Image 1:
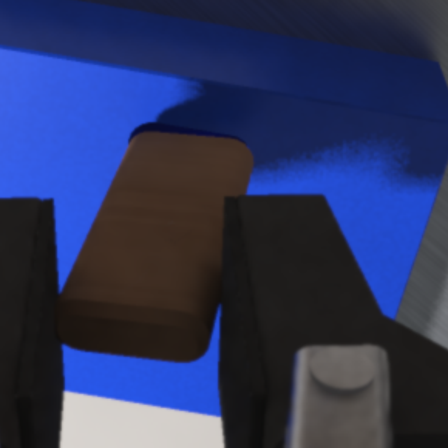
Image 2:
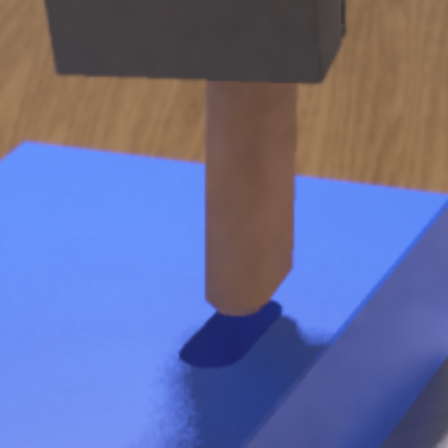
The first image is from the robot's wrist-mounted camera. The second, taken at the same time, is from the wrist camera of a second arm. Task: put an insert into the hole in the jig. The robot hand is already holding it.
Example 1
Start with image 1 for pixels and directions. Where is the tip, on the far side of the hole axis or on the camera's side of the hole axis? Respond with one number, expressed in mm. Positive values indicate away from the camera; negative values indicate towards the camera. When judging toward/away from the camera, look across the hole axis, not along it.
-2.0
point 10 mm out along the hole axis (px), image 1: [186, 191]
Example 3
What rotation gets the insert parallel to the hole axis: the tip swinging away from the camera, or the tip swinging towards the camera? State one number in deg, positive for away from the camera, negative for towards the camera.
-0.3
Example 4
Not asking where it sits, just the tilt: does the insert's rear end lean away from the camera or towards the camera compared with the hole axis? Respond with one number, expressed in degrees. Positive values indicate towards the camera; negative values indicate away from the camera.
0.3
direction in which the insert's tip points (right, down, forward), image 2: [0.03, 0.91, 0.41]
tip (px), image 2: [249, 292]
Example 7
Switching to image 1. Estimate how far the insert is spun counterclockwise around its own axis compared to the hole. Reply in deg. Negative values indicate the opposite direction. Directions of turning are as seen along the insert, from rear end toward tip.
9.0
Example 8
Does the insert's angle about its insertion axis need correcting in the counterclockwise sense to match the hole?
No.
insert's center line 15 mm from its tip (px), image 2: [251, 136]
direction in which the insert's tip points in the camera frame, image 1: [0.20, -0.49, 0.85]
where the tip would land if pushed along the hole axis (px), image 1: [192, 136]
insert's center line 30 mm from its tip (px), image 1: [142, 294]
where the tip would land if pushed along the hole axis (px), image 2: [251, 334]
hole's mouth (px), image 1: [189, 150]
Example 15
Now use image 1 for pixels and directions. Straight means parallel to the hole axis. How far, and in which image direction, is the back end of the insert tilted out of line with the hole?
7.0° to the left
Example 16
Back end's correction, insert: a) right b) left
a
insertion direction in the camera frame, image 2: [0.08, 0.86, 0.51]
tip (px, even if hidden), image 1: [191, 153]
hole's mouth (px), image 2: [231, 331]
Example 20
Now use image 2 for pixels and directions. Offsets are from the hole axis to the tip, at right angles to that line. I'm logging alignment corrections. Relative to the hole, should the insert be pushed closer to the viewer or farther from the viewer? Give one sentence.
It should be pushed farther from the viewer.
